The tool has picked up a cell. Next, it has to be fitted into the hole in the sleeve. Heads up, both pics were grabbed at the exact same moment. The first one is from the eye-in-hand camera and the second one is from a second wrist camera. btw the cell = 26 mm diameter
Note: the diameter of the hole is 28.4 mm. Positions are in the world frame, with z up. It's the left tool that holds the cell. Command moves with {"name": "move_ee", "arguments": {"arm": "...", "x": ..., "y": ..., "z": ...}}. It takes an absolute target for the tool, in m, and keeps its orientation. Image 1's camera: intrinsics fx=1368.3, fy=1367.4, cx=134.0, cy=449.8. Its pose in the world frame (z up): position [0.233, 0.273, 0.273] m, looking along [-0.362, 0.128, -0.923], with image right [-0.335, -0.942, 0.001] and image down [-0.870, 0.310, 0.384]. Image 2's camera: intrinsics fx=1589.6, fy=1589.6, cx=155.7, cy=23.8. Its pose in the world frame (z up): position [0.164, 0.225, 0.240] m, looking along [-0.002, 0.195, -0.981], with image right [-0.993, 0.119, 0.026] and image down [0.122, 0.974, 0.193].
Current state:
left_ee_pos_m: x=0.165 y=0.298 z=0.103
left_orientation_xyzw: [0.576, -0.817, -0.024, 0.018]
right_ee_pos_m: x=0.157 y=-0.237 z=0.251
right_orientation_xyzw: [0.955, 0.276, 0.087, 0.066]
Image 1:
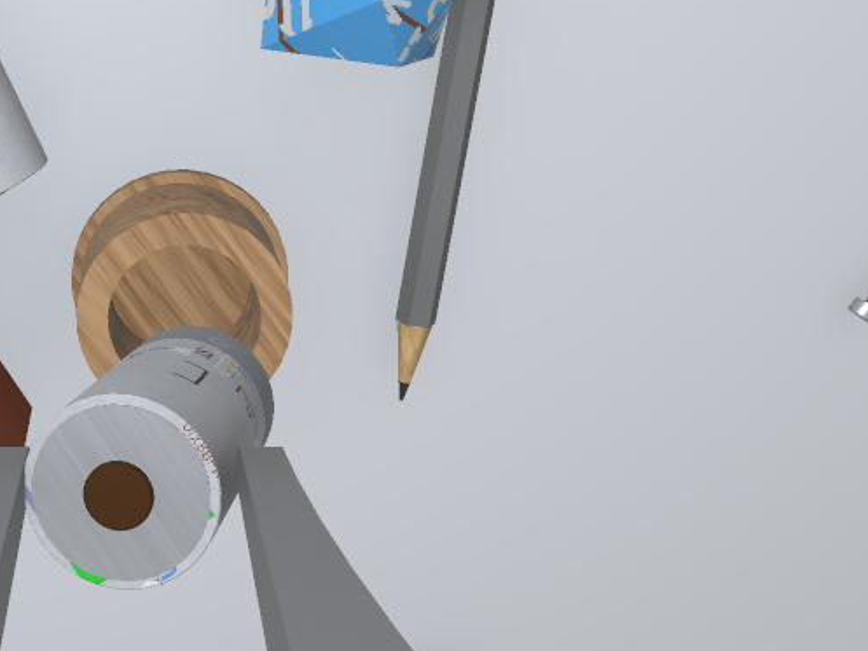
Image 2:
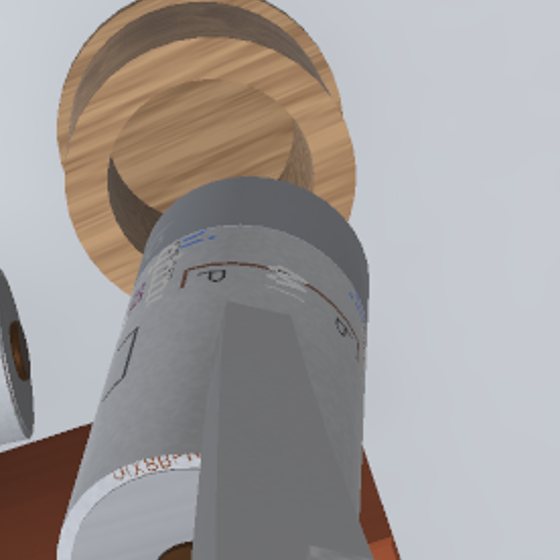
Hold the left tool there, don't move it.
{"name": "move_ee", "arguments": {"arm": "left", "x": 0.165, "y": 0.298, "z": 0.103}}
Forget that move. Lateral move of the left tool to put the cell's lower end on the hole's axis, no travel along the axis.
{"name": "move_ee", "arguments": {"arm": "left", "x": 0.168, "y": 0.297, "z": 0.103}}
